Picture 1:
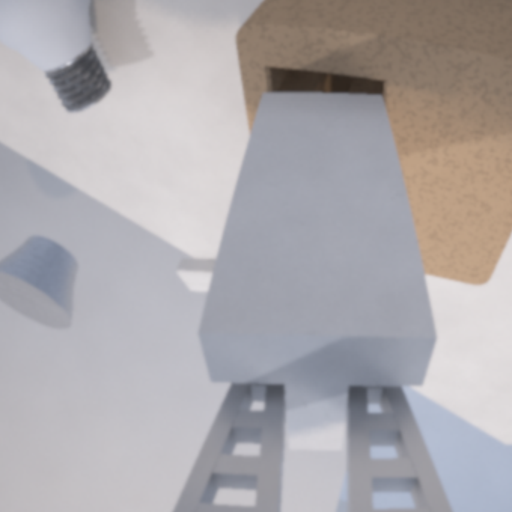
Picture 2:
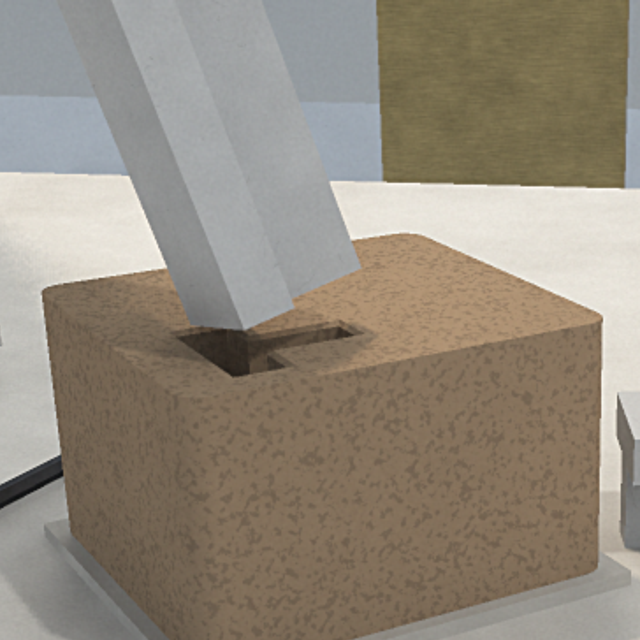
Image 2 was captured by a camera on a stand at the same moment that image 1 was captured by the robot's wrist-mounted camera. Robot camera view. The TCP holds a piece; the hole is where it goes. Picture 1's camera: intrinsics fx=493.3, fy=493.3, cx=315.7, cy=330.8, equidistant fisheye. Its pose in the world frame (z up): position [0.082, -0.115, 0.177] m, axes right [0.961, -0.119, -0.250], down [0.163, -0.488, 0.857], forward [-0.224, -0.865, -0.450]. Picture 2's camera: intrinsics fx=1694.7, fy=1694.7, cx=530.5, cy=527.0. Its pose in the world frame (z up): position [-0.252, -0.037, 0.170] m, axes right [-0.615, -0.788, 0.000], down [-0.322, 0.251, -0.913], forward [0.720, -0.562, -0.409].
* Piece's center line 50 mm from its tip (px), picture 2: (192, 58)
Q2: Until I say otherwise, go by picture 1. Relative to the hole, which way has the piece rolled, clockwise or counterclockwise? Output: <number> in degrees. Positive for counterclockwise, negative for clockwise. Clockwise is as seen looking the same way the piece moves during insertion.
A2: 0
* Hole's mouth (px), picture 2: (278, 340)
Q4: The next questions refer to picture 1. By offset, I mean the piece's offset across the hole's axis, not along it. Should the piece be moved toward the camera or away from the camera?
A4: toward the camera
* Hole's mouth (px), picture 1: (325, 119)
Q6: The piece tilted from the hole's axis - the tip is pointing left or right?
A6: Left
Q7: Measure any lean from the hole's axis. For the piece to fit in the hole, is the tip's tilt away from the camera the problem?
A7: Yes
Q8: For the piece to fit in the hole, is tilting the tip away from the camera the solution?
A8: No
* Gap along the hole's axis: 8.4 mm
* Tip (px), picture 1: (321, 144)
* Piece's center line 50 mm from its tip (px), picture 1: (319, 254)
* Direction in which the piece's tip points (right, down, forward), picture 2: [0.32, 0.89, 0.32]
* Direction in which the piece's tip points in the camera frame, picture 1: [0.02, -0.75, 0.66]
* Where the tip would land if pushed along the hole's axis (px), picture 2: (288, 336)
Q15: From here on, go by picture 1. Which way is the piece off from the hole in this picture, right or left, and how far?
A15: Right, 1.6 mm
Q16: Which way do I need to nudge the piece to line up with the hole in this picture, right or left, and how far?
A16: Left, 1.6 mm
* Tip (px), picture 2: (285, 297)
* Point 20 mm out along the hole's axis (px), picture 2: (272, 244)
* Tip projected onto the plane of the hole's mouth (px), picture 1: (328, 127)
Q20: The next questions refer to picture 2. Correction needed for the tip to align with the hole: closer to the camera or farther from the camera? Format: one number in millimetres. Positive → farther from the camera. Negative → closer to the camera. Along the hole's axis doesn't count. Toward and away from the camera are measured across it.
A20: -1.9
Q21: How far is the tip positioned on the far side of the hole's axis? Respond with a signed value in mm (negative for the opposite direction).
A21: 1.9
